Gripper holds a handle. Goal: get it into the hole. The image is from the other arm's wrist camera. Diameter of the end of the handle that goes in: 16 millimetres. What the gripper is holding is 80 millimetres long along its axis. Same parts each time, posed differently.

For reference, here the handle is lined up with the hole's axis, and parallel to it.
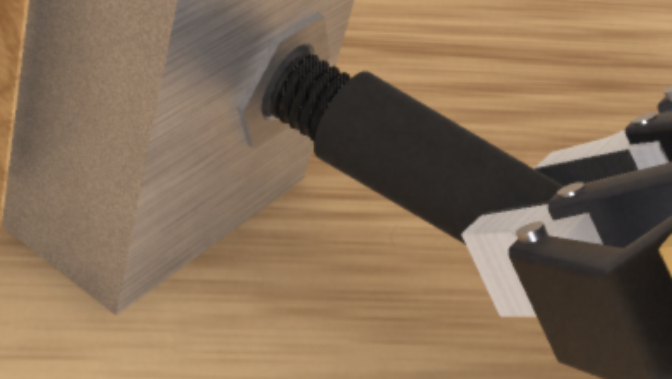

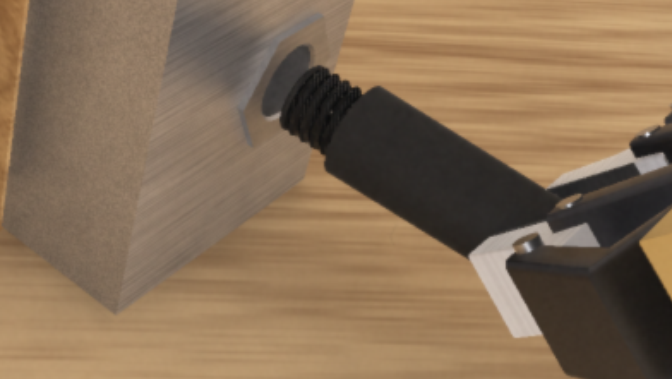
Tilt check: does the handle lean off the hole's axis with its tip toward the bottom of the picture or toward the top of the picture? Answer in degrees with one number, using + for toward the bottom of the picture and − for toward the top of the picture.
-1
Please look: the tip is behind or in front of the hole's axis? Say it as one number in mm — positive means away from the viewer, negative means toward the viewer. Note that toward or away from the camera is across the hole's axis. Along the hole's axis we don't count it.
-1.4
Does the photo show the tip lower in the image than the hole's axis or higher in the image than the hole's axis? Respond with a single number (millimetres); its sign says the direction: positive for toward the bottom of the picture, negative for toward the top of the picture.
1.2

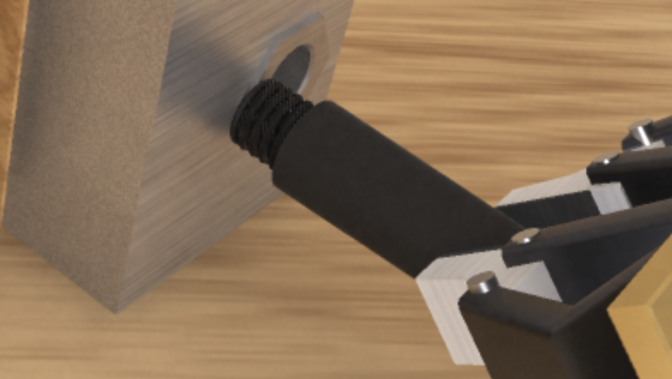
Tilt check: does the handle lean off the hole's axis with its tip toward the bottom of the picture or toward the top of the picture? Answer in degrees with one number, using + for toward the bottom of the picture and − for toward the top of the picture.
-2
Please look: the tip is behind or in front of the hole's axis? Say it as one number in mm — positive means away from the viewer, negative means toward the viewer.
-9.4
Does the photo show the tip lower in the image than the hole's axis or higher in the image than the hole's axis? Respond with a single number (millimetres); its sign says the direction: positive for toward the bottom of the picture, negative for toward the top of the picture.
8.6

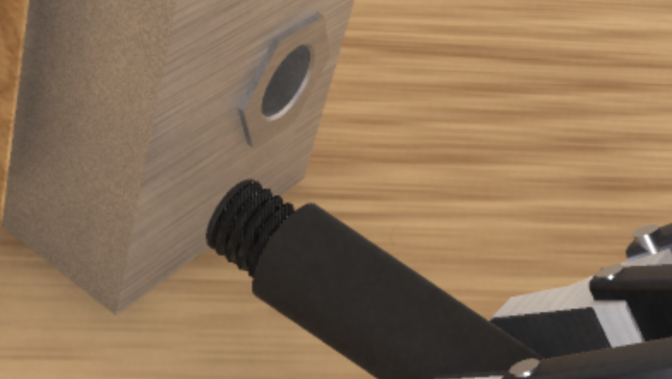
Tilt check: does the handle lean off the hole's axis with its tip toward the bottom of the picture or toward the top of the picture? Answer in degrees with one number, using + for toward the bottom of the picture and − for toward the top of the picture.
0
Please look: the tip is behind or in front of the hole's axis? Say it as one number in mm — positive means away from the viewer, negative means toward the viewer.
-19.1
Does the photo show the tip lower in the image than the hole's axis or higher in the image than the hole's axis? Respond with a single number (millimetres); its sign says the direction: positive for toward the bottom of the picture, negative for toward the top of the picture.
28.2

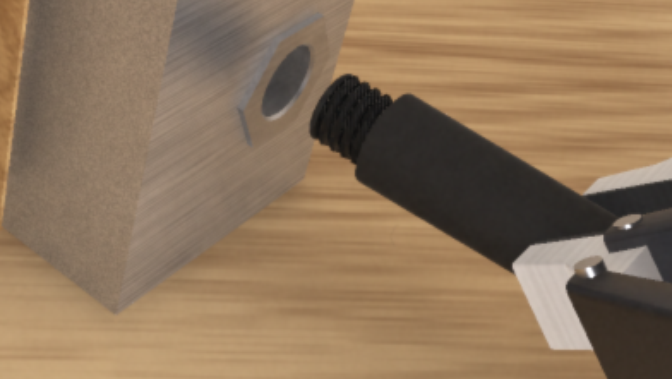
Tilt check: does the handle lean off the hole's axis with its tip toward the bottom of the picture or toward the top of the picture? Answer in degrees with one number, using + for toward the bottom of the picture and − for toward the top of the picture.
0
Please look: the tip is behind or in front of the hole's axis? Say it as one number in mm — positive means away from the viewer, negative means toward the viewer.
-0.2
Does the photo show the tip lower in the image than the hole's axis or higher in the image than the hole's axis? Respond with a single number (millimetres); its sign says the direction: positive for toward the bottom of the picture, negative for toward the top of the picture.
-0.4

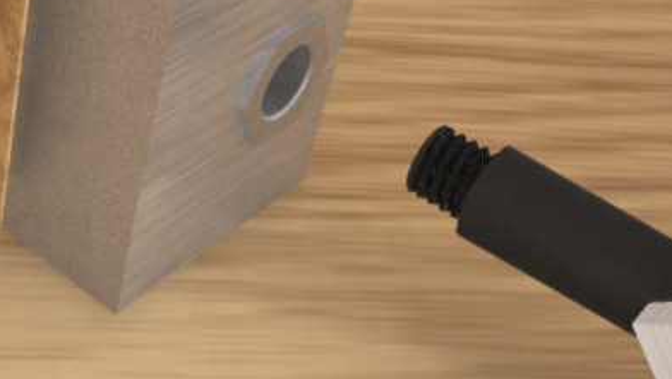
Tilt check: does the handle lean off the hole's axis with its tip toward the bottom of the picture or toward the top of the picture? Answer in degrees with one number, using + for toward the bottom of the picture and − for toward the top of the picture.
1
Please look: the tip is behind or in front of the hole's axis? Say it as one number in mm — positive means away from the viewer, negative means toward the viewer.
9.5

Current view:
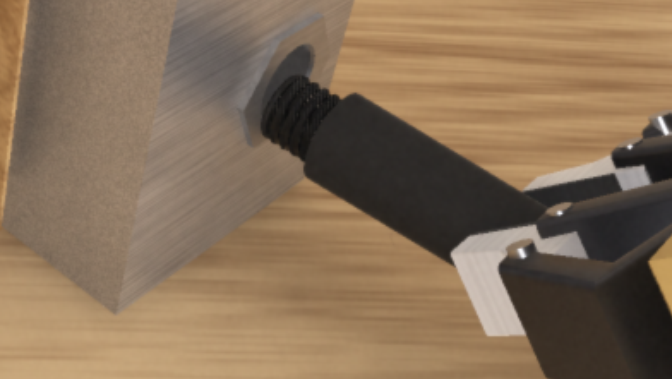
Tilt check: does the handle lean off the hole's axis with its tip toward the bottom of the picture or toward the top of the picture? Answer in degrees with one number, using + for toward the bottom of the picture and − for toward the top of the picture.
0
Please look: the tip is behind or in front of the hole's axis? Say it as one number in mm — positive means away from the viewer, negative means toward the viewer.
2.9
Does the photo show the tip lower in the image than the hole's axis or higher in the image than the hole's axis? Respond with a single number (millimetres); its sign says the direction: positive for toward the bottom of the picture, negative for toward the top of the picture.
4.8

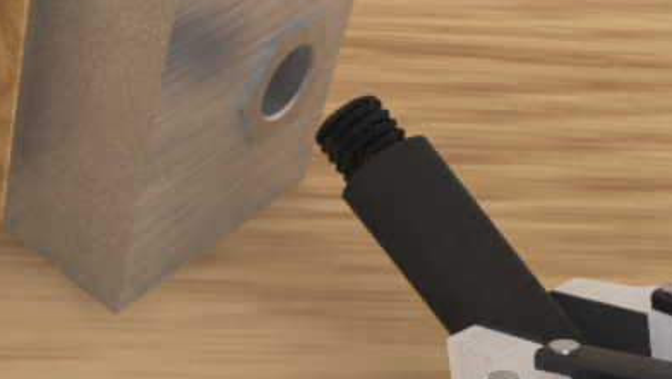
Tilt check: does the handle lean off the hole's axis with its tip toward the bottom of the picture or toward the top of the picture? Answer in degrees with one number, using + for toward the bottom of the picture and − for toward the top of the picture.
-20
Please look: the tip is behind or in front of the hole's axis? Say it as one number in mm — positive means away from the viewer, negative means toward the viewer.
2.1
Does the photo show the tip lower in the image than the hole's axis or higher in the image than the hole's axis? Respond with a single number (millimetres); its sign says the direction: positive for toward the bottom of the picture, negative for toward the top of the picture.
0.5
